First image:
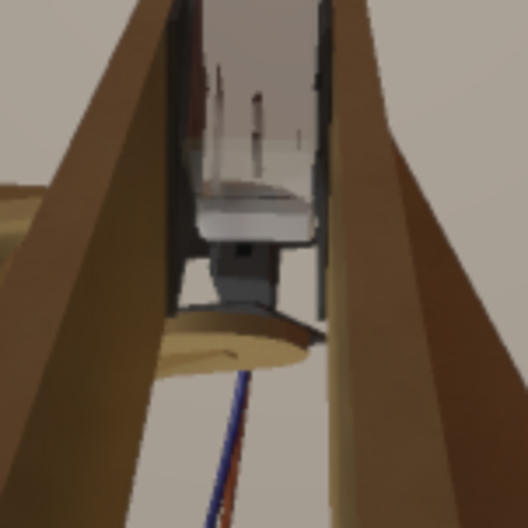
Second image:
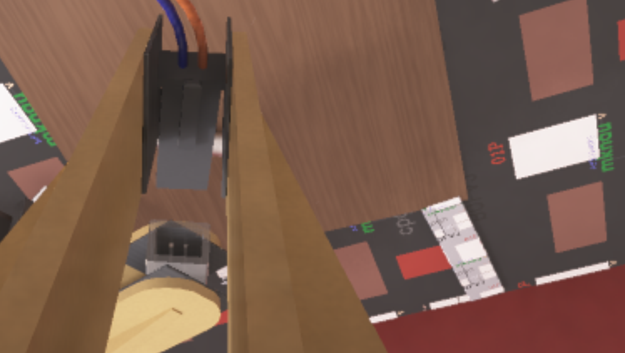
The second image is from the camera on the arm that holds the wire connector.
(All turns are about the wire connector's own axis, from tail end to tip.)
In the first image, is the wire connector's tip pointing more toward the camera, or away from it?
Toward
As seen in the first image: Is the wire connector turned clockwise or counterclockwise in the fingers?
Clockwise
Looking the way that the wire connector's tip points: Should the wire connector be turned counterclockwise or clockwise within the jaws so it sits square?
Clockwise
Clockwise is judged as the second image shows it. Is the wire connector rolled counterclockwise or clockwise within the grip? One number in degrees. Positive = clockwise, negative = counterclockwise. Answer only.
-3
